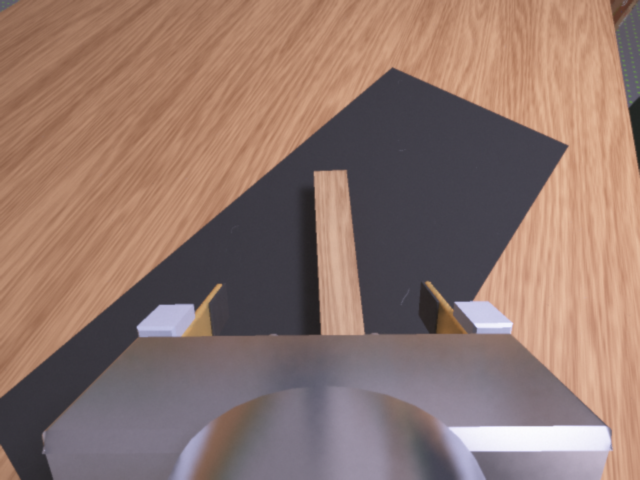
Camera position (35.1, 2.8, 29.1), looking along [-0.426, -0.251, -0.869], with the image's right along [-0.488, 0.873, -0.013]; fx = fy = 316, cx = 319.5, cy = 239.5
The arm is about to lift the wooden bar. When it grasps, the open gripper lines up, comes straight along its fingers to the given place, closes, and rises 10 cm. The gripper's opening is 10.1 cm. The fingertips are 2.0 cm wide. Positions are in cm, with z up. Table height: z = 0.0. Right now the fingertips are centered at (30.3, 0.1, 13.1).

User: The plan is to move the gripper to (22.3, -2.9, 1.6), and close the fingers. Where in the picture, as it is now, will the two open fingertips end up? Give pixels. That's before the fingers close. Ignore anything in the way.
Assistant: (285, 256) and (388, 255)

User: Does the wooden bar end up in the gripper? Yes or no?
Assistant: Yes

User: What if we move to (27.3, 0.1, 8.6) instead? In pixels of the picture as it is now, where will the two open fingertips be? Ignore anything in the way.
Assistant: (271, 284) and (418, 282)

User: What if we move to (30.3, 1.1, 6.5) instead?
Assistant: (264, 337) and (409, 336)
